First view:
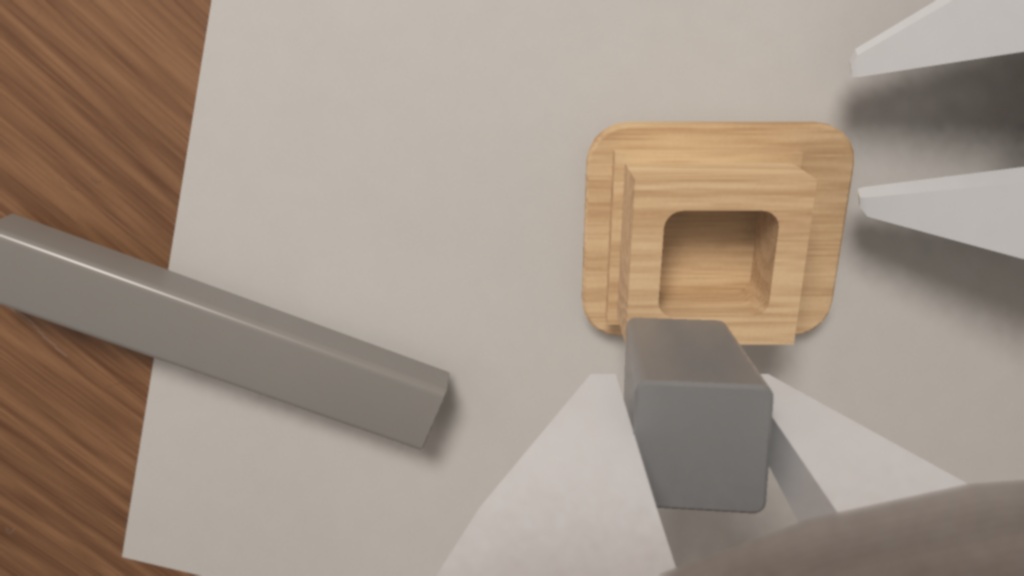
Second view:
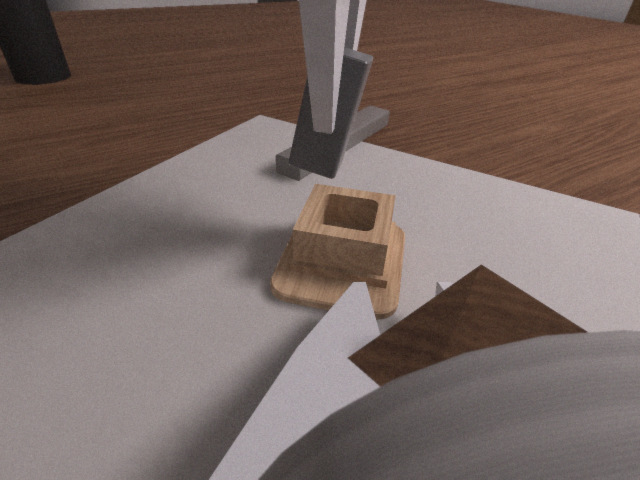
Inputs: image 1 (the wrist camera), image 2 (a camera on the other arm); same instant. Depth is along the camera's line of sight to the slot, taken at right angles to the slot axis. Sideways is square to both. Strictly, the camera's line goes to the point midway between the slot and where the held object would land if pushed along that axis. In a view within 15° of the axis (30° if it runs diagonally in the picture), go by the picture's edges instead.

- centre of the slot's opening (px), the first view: [717, 265]
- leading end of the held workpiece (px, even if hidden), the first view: [674, 366]
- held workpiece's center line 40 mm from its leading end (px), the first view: [700, 447]
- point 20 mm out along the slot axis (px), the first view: [746, 305]
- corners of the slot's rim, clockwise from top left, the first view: [665, 210], [780, 210], [767, 317], [657, 317]
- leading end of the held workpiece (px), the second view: [315, 164]
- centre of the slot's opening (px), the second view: [347, 211]
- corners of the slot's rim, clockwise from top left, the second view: [326, 192], [379, 200], [372, 232], [313, 222]
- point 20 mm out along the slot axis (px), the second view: [352, 162]
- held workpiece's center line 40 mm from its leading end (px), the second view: [344, 52]
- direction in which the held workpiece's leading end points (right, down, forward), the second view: [-0.24, 0.80, 0.54]
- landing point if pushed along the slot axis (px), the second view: [314, 192]
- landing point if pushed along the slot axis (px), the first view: [662, 337]
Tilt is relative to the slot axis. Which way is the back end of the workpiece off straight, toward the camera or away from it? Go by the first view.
Toward the camera, by 13°.
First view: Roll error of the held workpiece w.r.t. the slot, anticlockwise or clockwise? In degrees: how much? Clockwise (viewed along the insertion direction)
0°
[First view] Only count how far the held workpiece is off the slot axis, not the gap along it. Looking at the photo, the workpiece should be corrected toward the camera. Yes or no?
Yes
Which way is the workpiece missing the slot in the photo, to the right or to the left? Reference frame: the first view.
It's missing it to the left.
